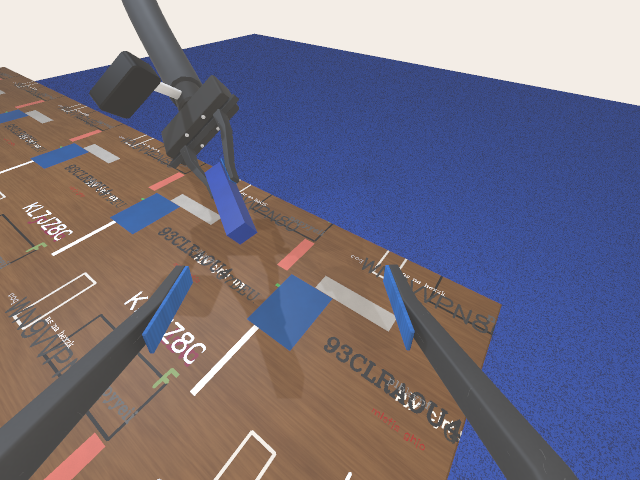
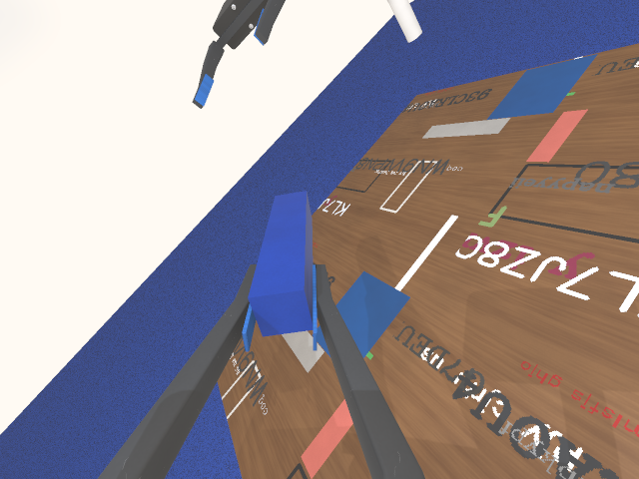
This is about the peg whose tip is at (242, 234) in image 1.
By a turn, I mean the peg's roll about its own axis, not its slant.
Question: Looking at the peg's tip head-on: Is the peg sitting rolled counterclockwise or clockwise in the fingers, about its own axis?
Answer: clockwise
